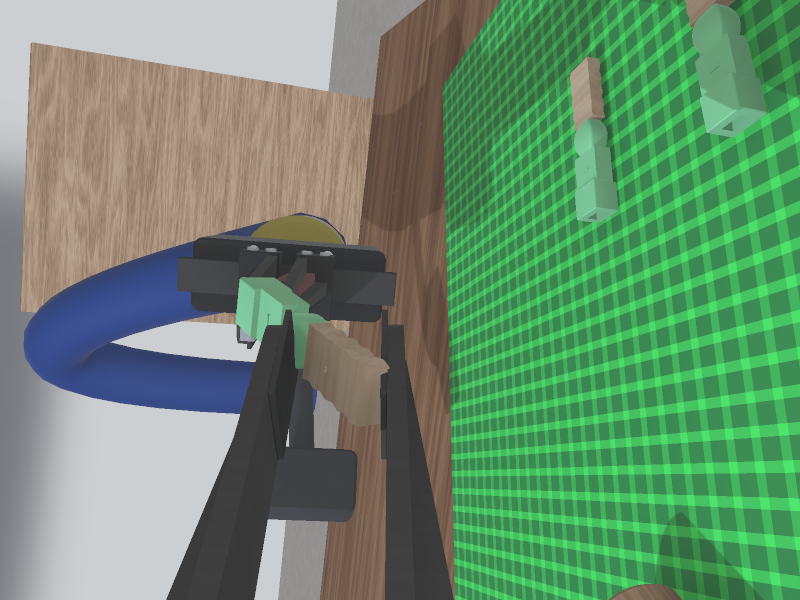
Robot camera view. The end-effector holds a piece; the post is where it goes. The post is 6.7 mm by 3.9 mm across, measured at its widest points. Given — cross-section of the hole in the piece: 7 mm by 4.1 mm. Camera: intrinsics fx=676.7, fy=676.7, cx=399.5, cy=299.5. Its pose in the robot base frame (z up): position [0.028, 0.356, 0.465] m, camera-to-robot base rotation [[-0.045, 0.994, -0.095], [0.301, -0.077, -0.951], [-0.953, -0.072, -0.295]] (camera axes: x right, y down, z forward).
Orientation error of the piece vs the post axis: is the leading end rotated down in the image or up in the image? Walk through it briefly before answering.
Leading end at (255, 300)
50 mm back along its center line: (342, 370)
If it were straight, that would be at (202, 331)
The difference has a component of 47.9 px down in the image
At about 4.93 px/mm, that's 47.9 / 4.93 = 9.7 mm
Its tail end leans asin(9.7 / 50) = 11° that way, so its leading end points up in the image
So: Up
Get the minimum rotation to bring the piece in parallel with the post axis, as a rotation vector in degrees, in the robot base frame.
[31, -9, 8]
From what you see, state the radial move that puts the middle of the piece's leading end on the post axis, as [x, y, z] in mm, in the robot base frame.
[8.4, -2.5, 2.2]
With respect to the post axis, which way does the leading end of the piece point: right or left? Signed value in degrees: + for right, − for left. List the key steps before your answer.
Leading end at (255, 300)
50 mm back along its center line: (342, 370)
If it were straight, that would be at (202, 331)
The difference has a component of 130.7 px right
At about 5.02 px/mm, that's 130.7 / 5.02 = 26.0 mm
Its tail end leans asin(26.0 / 50) = 31° that way, so its leading end points left
So: -31
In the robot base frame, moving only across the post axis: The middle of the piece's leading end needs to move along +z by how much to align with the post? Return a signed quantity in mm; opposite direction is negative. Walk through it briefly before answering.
Move right ≈ -3.2 mm, along [-0.05, 0.29, -0.96]
Move down in the image ≈ 8.4 mm, along [0.98, -0.19, -0.11]
z: -3.2 × -0.96 + 8.4 × -0.11 = 2.1 mm
So: 2.1
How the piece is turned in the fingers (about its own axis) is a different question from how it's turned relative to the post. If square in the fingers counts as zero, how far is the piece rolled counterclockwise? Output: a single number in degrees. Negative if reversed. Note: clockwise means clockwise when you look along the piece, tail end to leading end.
-10
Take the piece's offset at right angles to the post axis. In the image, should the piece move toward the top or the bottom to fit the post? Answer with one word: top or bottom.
bottom
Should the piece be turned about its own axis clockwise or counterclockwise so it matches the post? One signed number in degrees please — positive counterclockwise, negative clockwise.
2
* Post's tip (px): (246, 329)
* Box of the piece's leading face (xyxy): [235, 276, 275, 323]
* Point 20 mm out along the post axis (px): (229, 342)
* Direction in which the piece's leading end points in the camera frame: [-0.53, -0.29, 0.80]
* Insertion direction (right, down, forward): [-0.01, -0.12, 0.99]
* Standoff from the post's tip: 3.5 mm
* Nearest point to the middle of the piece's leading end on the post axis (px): (244, 331)
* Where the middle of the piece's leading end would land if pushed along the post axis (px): (257, 298)
